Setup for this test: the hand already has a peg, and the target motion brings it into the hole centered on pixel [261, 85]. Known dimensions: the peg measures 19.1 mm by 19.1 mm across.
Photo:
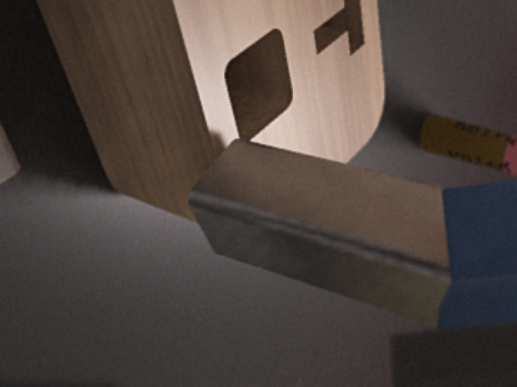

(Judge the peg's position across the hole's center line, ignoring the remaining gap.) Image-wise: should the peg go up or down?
Up

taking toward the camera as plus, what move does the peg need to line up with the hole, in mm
-4.8 mm

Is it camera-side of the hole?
Yes.

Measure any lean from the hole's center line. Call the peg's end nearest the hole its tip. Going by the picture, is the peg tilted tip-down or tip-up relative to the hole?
tip-down

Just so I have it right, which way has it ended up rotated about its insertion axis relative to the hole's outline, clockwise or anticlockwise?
Anticlockwise

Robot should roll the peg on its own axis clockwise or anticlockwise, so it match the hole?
clockwise

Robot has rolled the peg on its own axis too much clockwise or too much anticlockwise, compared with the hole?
anticlockwise
